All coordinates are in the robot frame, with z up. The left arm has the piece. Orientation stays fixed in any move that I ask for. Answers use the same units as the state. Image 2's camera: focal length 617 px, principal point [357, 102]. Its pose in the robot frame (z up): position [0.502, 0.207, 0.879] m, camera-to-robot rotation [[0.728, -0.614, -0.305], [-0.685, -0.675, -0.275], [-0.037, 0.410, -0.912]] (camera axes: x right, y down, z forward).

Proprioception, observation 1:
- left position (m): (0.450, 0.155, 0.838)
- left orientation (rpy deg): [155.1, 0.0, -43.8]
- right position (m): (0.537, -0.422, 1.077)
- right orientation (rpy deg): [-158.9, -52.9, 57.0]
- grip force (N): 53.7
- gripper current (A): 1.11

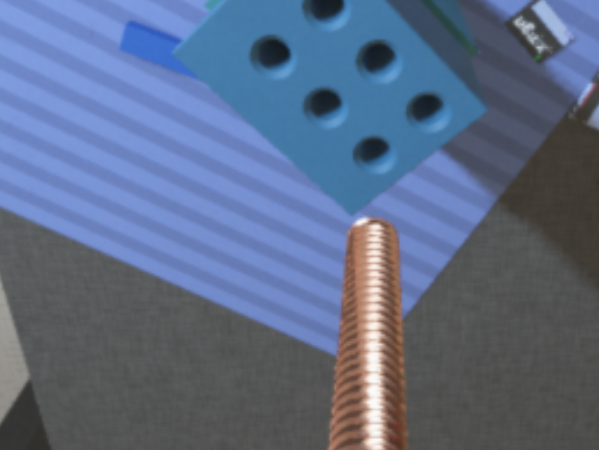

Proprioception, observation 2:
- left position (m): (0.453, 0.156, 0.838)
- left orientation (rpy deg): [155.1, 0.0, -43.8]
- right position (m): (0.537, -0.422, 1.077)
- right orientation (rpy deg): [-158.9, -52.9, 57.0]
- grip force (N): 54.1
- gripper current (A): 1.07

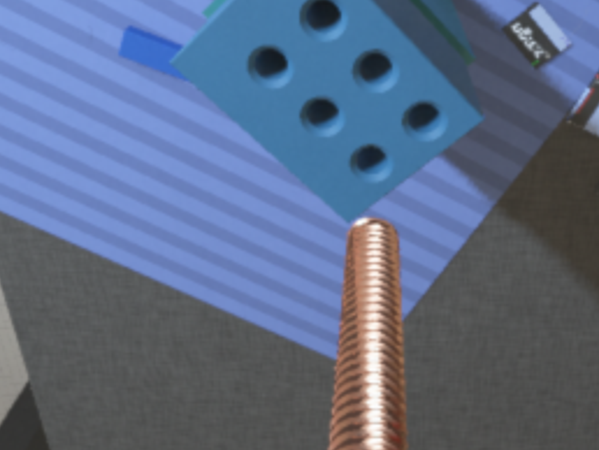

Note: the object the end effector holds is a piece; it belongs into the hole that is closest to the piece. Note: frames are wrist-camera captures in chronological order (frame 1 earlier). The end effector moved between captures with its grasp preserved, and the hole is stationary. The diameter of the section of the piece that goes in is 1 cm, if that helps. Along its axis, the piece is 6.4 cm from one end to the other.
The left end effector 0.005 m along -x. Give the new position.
(0.448, 0.156, 0.838)
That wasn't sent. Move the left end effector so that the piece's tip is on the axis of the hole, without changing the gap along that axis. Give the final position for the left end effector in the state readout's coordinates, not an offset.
(0.453, 0.156, 0.838)
